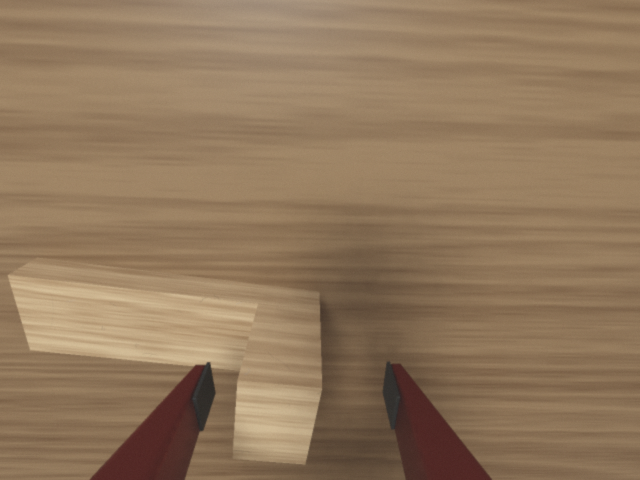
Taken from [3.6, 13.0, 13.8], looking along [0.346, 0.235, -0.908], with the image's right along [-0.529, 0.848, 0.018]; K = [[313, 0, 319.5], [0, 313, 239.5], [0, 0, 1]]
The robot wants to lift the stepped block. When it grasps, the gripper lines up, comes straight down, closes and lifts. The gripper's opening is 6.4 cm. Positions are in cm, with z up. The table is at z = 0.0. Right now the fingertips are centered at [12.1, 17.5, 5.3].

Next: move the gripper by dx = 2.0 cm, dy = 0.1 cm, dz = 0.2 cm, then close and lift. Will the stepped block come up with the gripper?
Yes.

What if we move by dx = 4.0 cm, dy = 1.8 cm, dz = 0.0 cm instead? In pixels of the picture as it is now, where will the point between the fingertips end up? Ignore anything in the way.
[287, 449]

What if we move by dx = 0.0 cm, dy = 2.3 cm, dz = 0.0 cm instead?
[349, 398]
